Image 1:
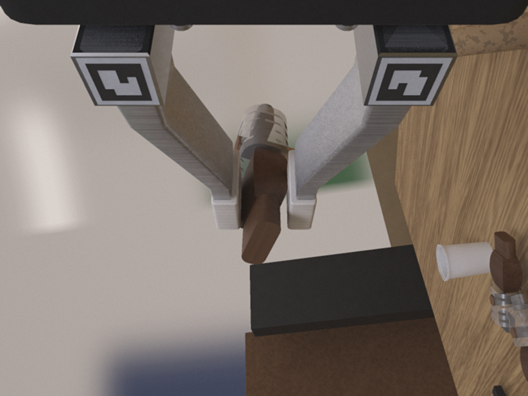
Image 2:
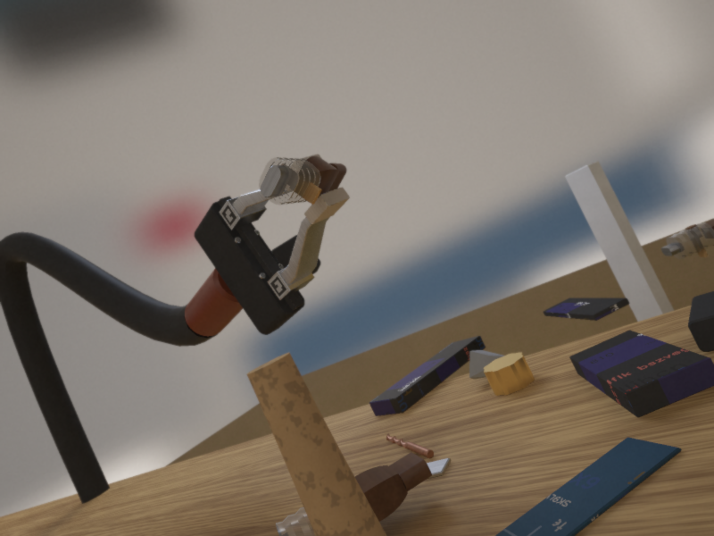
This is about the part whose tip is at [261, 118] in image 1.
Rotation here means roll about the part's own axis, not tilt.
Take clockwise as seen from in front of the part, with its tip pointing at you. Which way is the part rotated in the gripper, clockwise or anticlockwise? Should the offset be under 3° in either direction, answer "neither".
Anticlockwise

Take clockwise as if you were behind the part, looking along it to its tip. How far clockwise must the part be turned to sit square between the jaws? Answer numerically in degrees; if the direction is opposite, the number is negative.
-19

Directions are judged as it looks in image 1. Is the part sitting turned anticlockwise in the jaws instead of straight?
No

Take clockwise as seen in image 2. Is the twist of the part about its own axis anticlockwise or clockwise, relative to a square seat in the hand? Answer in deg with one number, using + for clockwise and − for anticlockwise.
-19
